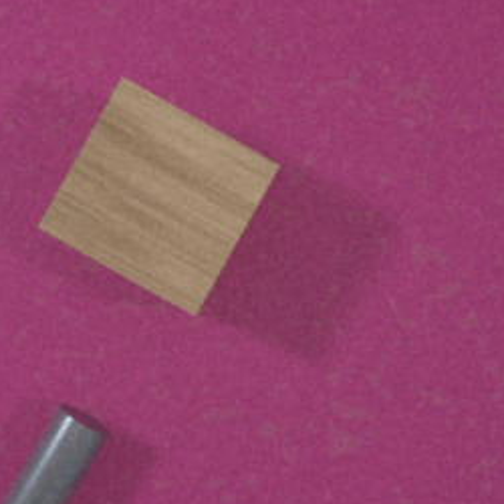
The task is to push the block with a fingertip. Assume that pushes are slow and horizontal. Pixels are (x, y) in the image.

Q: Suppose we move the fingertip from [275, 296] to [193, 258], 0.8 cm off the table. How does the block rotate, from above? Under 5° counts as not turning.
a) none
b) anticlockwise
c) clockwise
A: c
